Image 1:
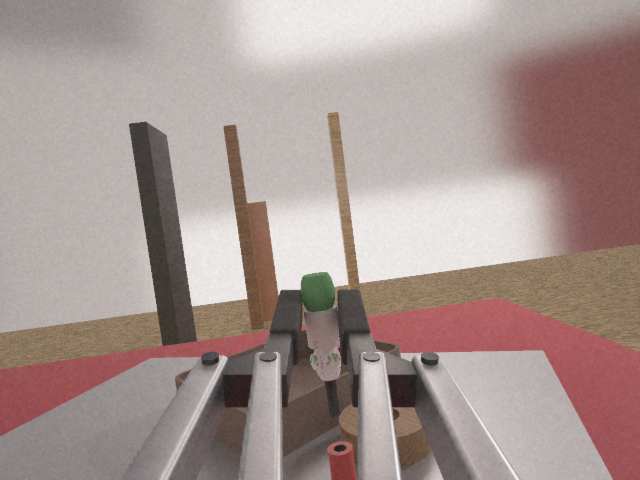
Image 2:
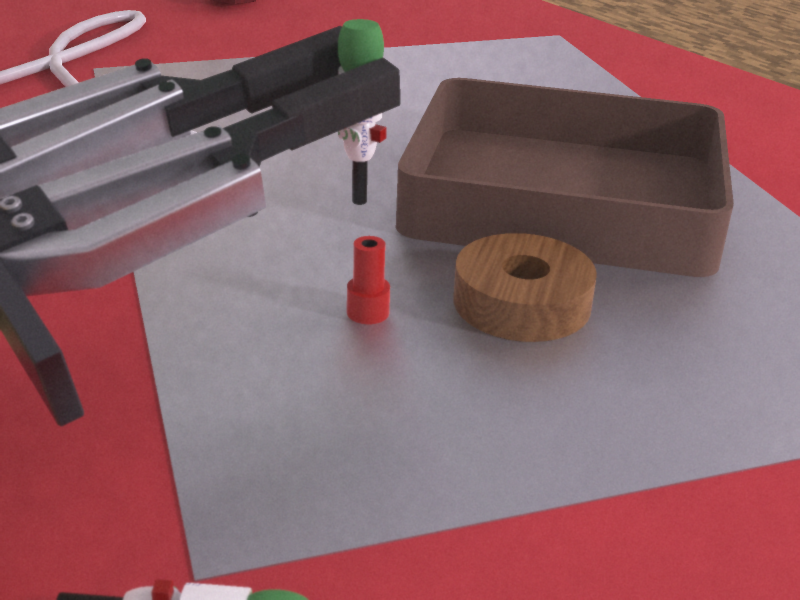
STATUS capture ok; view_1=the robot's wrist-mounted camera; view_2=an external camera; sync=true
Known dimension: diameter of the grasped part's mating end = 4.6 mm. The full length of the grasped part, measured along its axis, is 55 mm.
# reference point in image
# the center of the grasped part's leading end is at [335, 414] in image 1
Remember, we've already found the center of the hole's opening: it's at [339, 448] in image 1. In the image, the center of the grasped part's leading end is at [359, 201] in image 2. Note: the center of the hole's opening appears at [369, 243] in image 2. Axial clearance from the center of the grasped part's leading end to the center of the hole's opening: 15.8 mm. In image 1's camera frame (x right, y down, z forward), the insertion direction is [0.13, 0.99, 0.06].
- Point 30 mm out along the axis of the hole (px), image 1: [330, 375]
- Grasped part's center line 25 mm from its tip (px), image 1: [326, 351]
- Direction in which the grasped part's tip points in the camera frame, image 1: [0.14, 0.99, 0.06]
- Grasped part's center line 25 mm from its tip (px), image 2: [360, 125]
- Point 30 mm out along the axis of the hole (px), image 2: [371, 156]
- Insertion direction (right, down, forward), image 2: [-0.03, 0.85, 0.53]
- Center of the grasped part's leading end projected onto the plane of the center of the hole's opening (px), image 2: [358, 246]
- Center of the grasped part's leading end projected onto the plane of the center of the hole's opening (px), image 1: [340, 453]
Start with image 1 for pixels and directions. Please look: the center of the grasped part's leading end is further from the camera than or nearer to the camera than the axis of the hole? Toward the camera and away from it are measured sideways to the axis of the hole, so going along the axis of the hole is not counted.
Nearer
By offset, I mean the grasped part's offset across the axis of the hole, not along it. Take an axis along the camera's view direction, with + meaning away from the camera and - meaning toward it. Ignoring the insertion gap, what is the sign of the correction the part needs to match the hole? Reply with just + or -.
+
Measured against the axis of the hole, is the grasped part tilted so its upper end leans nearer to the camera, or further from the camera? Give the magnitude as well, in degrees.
0.0°
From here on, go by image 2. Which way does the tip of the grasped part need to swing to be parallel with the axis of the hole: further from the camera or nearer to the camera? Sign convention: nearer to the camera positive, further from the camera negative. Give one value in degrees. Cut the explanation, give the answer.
-0.5
